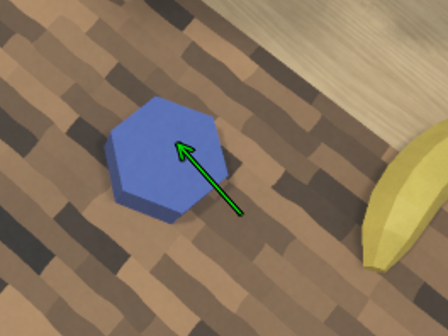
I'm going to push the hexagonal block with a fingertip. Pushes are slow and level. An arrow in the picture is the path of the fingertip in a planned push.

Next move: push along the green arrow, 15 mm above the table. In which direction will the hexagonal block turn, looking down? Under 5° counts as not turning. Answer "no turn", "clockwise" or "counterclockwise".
counterclockwise
